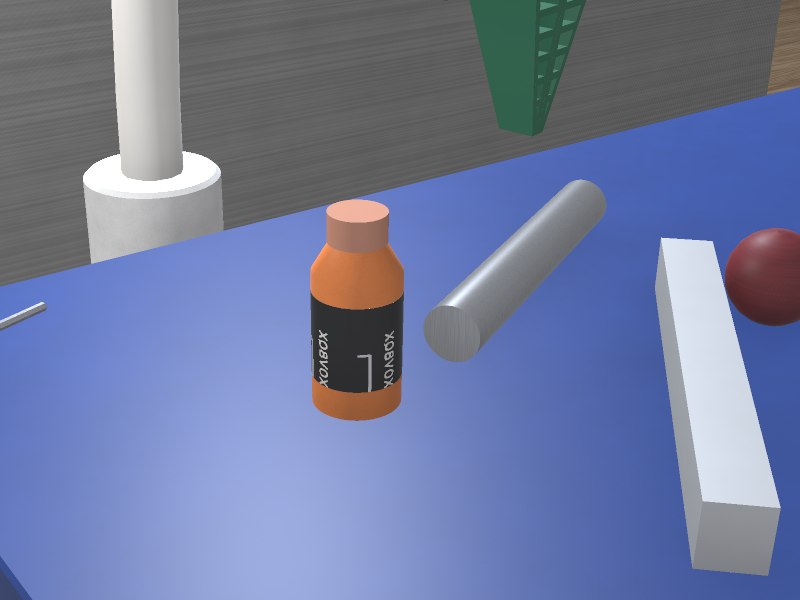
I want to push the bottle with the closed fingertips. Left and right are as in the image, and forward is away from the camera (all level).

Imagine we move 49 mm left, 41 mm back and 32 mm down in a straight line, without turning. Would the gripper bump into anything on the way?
No.
